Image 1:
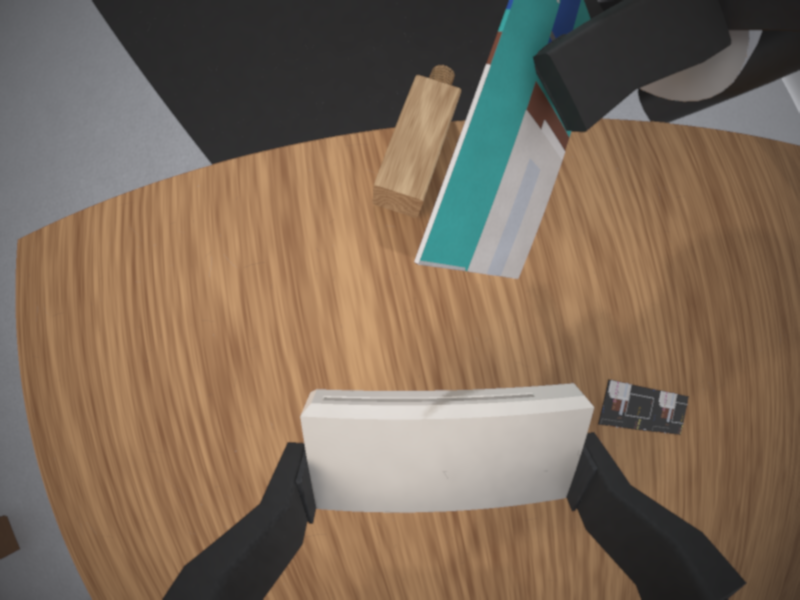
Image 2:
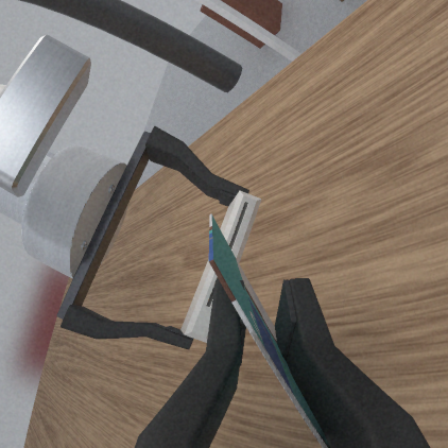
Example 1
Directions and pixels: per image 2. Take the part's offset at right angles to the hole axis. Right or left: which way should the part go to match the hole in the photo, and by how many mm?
Left, 0.6 mm

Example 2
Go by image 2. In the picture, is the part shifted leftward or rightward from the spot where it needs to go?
It's shifted rightward.

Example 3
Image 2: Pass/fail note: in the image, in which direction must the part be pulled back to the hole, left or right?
Left

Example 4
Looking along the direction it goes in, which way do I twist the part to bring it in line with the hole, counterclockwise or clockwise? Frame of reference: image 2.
Twist it 49.8° clockwise.

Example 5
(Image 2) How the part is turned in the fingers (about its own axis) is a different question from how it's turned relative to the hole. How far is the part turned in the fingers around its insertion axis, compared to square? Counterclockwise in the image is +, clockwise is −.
29.1°

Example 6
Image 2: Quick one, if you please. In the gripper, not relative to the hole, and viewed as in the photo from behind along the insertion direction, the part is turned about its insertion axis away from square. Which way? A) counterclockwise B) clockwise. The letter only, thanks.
A

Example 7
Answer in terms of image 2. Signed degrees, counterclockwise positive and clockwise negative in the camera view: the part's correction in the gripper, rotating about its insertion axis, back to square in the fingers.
-29.1°

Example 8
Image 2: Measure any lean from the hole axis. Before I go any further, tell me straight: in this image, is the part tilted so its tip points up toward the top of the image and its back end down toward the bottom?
Yes

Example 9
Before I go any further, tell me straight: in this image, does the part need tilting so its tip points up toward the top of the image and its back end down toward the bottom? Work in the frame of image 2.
No

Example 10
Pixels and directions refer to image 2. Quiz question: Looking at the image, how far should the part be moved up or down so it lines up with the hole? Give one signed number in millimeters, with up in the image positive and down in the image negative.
+12.3 mm

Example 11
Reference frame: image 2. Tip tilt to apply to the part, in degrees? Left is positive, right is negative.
+6.4°

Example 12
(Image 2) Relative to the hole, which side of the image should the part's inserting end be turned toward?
Left
